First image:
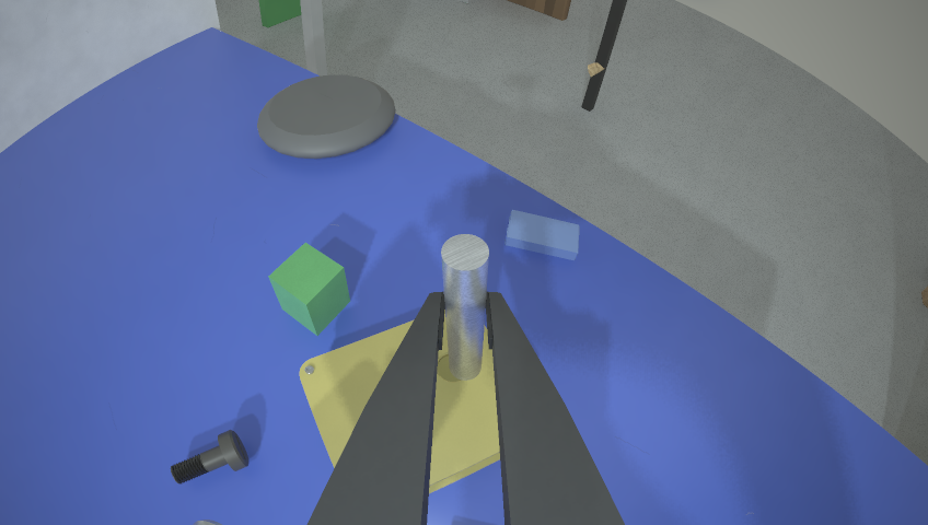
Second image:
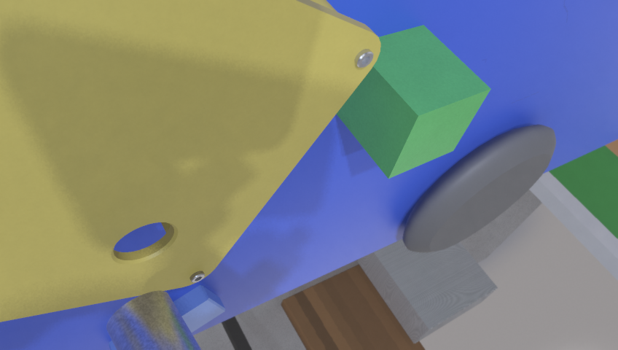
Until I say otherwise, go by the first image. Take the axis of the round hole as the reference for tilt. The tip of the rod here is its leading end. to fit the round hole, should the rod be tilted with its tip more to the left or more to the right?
left
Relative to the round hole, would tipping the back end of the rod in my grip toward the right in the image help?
Yes
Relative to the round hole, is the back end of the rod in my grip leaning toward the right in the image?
No
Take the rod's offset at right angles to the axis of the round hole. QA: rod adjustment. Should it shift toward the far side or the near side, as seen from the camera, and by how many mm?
Far side, 6.0 mm
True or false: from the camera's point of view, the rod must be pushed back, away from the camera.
True
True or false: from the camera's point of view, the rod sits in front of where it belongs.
True
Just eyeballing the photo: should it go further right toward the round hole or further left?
It should go further left.
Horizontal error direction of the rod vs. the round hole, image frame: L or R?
R
